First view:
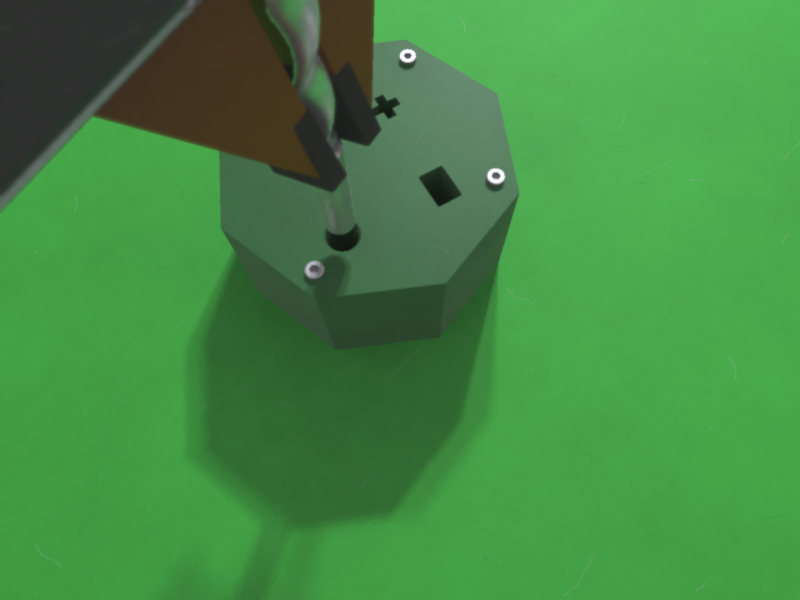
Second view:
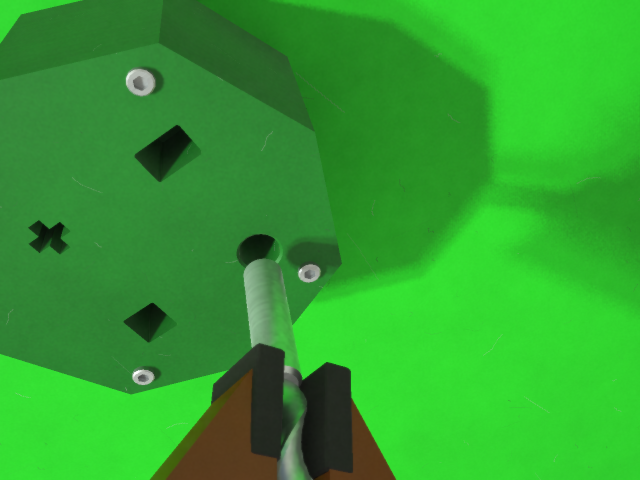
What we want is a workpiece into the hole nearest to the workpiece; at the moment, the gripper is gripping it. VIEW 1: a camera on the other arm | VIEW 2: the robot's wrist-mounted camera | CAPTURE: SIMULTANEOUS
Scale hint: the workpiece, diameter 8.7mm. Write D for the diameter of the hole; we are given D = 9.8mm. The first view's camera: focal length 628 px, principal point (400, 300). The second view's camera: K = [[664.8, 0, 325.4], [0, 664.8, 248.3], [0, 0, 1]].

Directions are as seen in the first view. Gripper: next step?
It's lined up and straight, so guide it straight in.
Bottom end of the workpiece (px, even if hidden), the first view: (340, 221)
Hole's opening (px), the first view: (342, 235)
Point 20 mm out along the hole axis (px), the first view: (334, 199)
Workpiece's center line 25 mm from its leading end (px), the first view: (328, 171)
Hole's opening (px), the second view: (259, 252)
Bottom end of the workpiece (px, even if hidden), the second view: (262, 271)
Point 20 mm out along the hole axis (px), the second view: (268, 306)
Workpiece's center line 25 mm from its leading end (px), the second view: (274, 347)
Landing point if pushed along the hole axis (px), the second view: (259, 251)
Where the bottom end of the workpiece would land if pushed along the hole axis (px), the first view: (343, 235)
